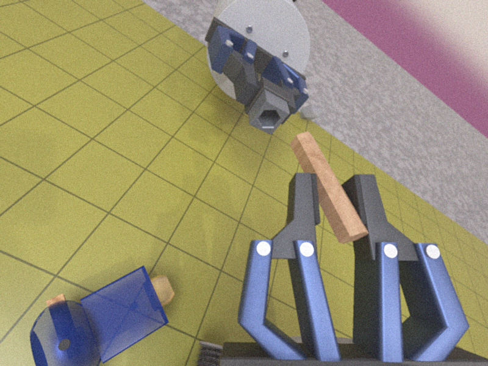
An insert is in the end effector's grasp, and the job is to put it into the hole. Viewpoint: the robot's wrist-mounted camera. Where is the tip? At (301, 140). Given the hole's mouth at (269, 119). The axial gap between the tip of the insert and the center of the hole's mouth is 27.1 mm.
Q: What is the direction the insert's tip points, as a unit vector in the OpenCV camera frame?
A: [-0.27, -0.82, 0.51]
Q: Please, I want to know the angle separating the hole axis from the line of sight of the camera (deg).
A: 36
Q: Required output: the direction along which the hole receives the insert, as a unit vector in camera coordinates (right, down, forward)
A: [-0.04, -0.77, 0.64]
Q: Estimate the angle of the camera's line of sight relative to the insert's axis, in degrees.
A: 55
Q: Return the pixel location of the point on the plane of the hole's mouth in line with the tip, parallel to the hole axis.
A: (291, 108)
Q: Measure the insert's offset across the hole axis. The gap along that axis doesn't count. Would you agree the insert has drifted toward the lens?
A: Yes
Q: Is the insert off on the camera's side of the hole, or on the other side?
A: the camera's side
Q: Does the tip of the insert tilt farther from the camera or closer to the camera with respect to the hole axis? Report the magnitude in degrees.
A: 12 deg closer
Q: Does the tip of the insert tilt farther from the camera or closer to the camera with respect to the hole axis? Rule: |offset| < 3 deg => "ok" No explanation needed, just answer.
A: closer
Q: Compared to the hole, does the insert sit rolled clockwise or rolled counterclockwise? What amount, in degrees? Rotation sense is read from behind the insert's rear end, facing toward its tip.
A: 9 deg counterclockwise
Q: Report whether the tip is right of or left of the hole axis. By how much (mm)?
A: 14 mm right
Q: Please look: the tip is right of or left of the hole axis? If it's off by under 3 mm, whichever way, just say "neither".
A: right
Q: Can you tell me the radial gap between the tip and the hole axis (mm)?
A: 14
